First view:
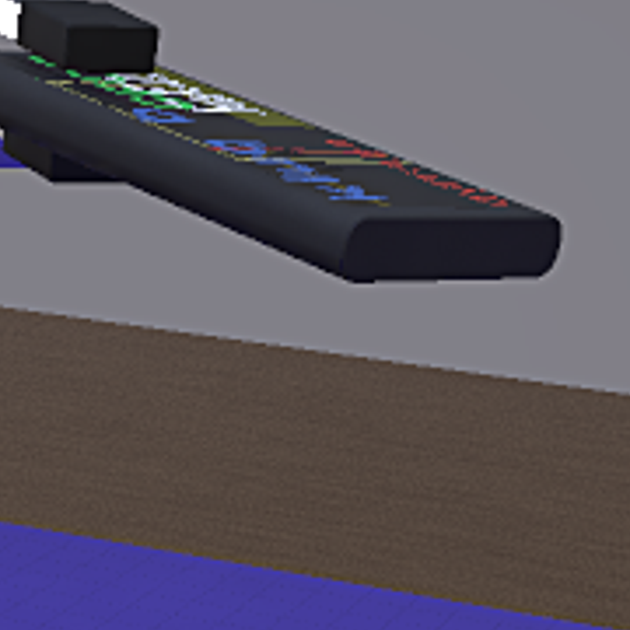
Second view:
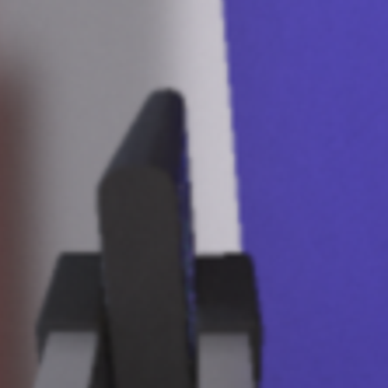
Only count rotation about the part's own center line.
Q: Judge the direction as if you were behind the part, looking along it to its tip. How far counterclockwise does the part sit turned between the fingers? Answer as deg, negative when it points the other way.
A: 4

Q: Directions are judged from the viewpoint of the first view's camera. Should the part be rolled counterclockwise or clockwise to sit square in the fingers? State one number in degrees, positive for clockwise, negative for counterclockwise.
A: -4

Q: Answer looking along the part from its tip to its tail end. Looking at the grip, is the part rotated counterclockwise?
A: no

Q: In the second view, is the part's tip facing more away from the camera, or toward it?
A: away
